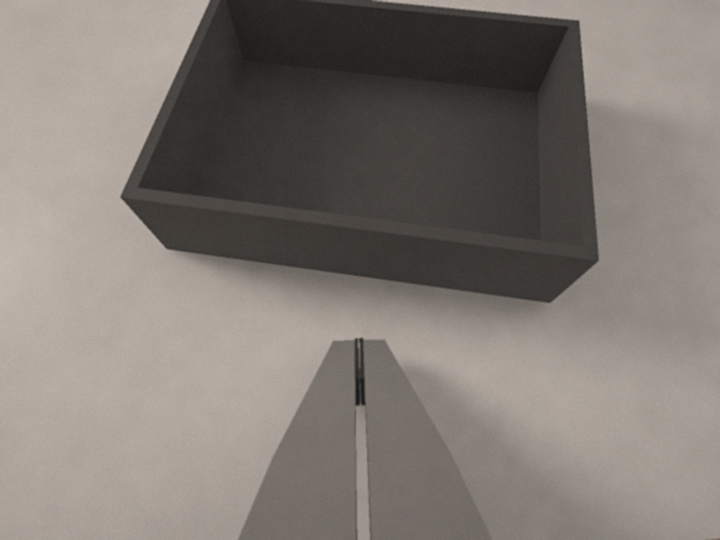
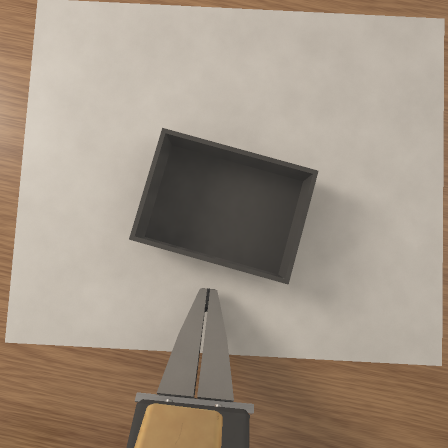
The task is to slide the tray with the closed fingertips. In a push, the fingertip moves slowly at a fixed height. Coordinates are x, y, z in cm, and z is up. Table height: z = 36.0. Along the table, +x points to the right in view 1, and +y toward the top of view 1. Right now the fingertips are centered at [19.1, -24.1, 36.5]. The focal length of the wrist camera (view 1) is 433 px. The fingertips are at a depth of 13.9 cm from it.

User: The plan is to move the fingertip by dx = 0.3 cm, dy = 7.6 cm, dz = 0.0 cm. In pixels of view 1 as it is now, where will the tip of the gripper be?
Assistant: [368, 160]

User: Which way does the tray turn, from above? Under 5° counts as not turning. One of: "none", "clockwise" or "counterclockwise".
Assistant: none

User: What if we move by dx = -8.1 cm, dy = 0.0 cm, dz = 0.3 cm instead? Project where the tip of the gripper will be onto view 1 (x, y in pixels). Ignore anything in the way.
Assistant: [103, 348]

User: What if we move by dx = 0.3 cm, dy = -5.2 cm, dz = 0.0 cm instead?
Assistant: [371, 538]

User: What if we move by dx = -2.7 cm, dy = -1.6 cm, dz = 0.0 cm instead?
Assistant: [271, 403]
